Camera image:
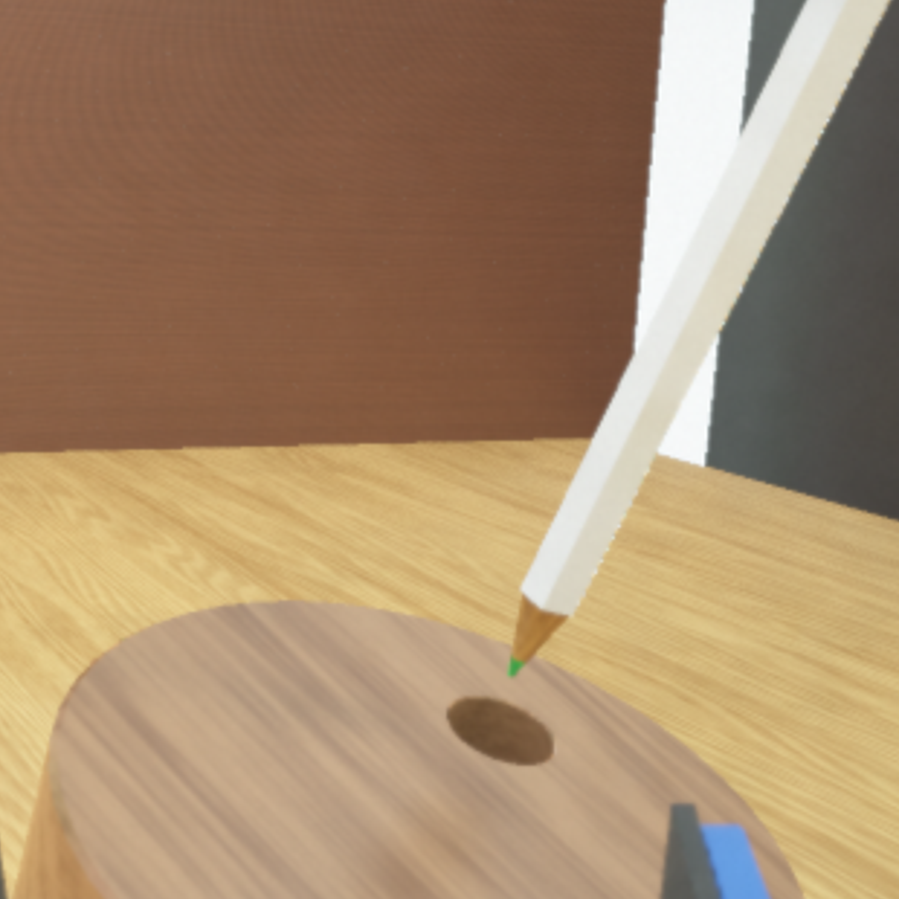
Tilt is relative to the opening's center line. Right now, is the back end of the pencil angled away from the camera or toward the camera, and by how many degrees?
Toward the camera, 1.6 degrees
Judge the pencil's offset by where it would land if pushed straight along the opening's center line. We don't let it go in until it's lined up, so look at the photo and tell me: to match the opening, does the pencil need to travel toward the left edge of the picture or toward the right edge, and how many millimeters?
Toward the right edge, 1.5 mm
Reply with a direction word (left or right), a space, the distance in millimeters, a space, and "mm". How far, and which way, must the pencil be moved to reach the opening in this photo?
right 1.5 mm
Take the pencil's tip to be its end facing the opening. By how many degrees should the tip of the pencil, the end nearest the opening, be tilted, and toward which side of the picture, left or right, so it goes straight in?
3.8° to the right
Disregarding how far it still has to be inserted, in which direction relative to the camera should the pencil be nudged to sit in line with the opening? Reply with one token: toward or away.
away
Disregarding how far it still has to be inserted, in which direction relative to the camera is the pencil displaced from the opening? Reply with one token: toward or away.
toward
